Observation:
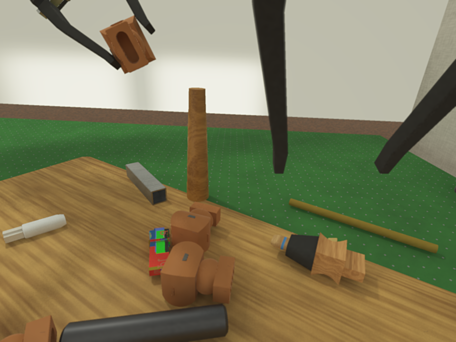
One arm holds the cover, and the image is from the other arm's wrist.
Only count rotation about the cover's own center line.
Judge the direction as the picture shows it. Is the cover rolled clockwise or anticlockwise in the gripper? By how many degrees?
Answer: 19° clockwise
